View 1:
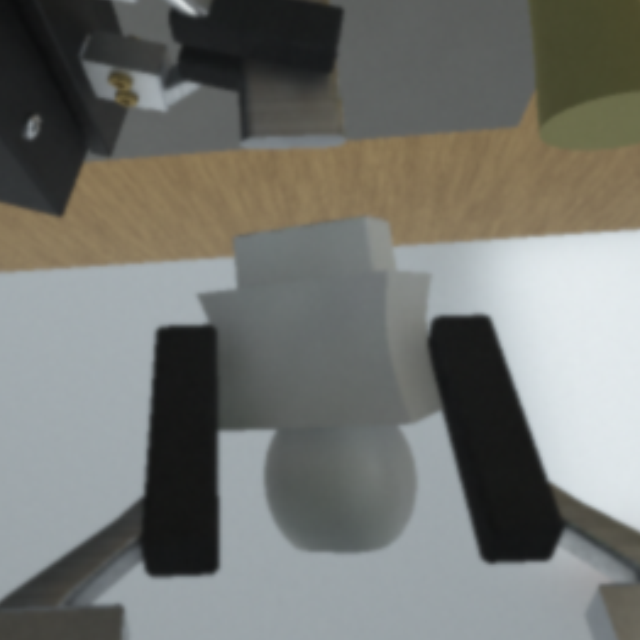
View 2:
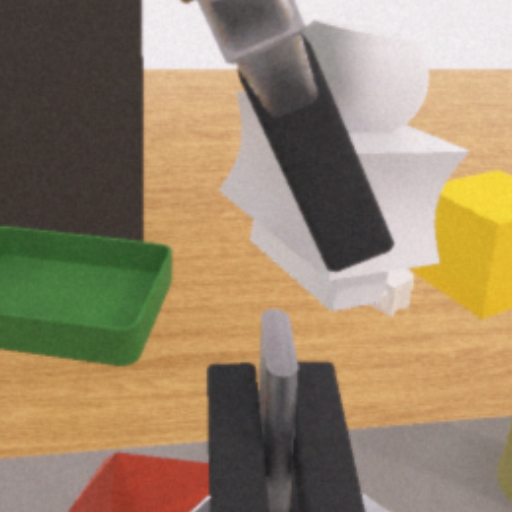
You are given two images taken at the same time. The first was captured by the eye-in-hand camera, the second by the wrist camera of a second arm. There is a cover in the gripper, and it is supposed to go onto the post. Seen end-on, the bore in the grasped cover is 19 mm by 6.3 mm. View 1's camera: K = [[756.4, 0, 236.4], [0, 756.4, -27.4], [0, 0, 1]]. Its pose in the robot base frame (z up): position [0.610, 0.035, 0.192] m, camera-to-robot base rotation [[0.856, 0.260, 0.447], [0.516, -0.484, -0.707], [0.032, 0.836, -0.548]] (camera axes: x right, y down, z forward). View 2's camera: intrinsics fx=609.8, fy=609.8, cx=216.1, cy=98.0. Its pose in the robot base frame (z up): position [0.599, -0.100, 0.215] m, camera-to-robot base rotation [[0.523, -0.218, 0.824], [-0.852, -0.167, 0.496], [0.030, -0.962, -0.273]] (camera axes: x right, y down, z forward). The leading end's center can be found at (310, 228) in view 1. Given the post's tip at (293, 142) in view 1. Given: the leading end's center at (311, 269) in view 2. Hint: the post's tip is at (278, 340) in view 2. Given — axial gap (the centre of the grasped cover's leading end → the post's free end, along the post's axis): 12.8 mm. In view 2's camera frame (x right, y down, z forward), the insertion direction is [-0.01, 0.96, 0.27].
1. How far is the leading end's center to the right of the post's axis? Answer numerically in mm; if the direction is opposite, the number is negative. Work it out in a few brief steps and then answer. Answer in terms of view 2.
Leading end at (311, 269), post at (278, 340)
Gap along the axis ≈ 12.8 mm
Pushed straight on, it lands at (307, 332)
Its miss has a component of 28.5 px to the right
Scale that way ≈ 5.75 px/mm
Offset = 28.5 / 5.75 = 5.0 mm
Answer: 5.0
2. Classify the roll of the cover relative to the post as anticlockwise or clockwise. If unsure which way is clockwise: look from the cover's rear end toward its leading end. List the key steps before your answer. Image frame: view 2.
Across its leading end, its midline runs from (285, 272) to (336, 265)
Matched to the post, that would run from (279, 264) to (343, 273)
So it's rolled about 29° anticlockwise
Answer: anticlockwise
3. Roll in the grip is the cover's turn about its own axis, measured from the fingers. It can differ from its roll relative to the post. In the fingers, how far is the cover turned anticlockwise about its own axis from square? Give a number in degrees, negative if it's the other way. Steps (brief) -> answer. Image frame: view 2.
Across its leading end, its midline runs from (285, 272) to (336, 265)
Square in the fingers, that would run from (279, 264) to (343, 273)
So it's rolled about 29° anticlockwise
Answer: 29
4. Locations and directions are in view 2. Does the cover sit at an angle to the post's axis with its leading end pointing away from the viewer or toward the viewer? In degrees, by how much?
toward, 4 deg
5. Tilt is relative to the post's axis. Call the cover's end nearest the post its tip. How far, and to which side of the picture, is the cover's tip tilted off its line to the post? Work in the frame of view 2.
8° to the left
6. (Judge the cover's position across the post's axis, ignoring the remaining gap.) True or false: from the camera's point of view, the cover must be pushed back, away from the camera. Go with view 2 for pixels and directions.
False
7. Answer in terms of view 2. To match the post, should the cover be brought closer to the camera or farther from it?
Closer
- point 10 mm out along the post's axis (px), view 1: (297, 201)
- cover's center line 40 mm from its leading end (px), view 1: (346, 522)
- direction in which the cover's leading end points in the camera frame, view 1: [-0.09, -0.90, 0.43]
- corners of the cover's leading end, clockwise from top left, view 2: (248, 239), (296, 234), (383, 302), (330, 312)
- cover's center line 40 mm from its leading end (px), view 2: (361, 40)
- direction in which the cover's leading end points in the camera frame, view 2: [-0.16, 0.96, 0.22]
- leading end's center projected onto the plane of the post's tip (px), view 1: (303, 153)
